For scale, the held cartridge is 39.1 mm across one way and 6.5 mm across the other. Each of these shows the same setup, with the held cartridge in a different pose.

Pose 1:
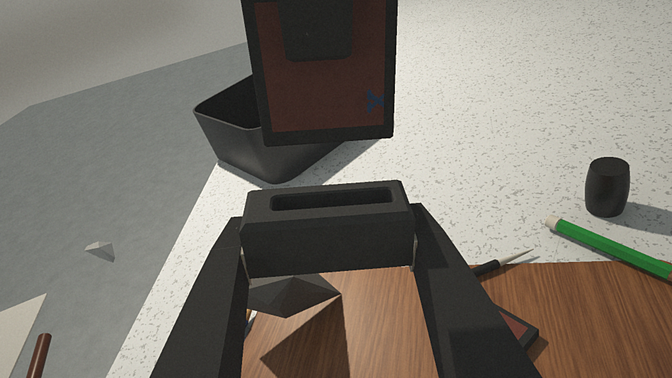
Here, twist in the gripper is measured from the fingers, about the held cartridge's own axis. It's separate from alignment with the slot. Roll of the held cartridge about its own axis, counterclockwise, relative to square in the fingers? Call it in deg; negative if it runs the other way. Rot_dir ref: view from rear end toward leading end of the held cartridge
0

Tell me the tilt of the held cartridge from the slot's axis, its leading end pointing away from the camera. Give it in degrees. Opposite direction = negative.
0

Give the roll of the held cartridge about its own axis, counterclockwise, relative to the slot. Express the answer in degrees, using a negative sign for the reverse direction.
0

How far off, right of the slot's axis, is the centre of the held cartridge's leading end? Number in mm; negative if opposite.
0
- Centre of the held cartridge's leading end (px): [328, 138]
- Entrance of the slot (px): [332, 198]
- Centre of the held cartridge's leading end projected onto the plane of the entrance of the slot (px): [332, 198]
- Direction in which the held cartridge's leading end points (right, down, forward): [0.04, 0.83, 0.55]

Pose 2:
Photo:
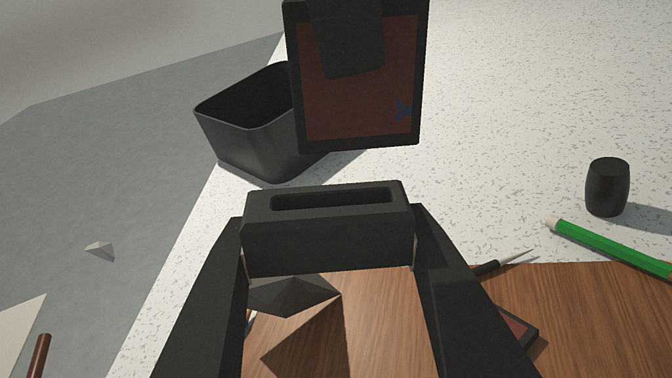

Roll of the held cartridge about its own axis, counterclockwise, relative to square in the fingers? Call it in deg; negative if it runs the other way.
0

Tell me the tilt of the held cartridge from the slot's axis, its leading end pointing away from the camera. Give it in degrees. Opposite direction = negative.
1

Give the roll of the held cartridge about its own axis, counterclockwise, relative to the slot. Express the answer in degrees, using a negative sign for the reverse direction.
1

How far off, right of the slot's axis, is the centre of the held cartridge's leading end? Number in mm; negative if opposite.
9
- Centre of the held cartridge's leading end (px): [358, 146]
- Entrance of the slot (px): [332, 198]
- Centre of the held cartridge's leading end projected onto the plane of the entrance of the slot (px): [359, 187]
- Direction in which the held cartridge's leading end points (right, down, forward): [0.04, 0.83, 0.56]

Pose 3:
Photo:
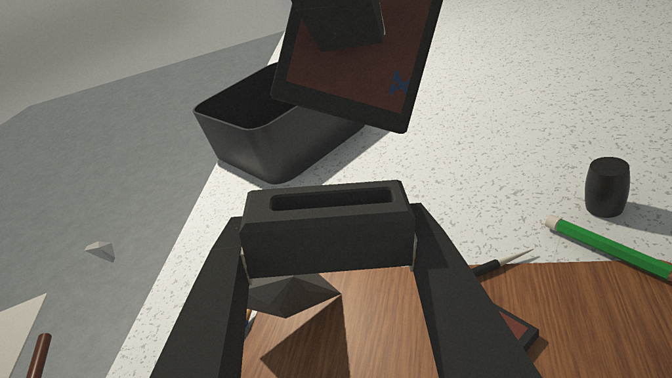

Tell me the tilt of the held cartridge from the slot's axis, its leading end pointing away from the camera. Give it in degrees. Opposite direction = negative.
-28

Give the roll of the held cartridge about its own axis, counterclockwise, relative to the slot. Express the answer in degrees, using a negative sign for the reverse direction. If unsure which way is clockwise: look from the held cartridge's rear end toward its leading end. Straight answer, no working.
-1

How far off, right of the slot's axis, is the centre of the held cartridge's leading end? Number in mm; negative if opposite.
3
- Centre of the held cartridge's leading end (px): [338, 116]
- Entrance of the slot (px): [332, 198]
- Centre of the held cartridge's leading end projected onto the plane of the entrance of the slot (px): [342, 208]
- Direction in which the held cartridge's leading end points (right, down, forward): [-0.25, 0.96, 0.09]

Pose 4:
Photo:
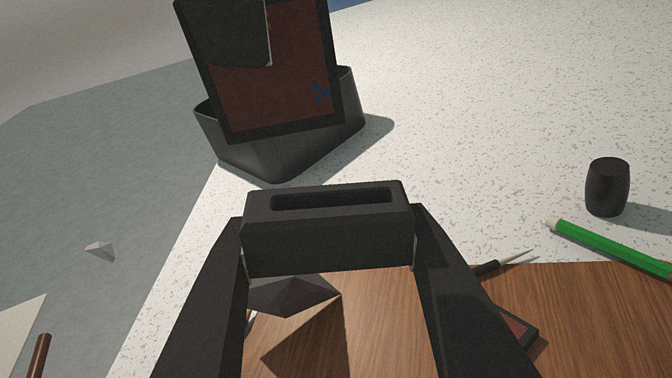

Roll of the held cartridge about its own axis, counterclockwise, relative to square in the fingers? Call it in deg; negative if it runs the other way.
25

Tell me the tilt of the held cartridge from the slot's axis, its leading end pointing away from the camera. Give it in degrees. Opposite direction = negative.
7

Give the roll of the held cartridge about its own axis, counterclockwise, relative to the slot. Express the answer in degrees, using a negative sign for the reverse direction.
2

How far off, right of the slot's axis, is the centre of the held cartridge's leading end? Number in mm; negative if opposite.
-13
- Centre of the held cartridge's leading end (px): [286, 130]
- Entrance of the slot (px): [332, 198]
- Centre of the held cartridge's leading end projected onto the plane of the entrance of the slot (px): [293, 184]
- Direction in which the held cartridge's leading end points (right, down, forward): [0.14, 0.74, 0.65]
